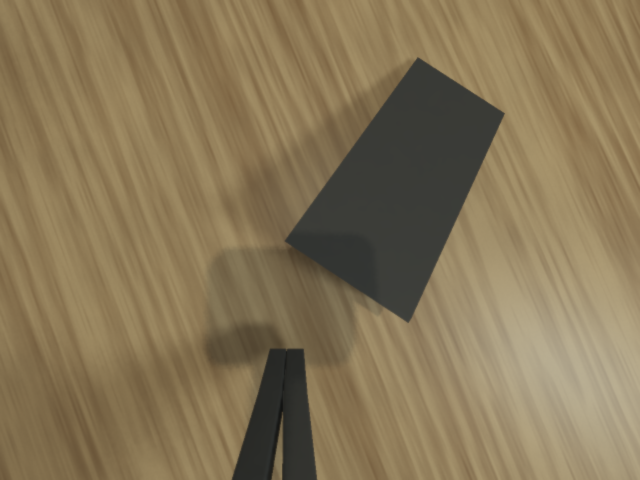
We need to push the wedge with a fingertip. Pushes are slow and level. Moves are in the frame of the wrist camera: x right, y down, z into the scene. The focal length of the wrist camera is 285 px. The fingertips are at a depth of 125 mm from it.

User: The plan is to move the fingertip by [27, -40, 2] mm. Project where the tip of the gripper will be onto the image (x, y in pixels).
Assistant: [348, 263]

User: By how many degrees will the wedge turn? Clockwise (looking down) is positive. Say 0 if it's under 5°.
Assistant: 0

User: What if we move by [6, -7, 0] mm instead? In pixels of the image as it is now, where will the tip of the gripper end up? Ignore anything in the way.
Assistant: [302, 340]

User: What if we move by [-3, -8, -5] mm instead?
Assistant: [277, 341]

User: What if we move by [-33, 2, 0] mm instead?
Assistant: [211, 361]

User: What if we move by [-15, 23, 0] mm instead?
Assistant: [253, 407]
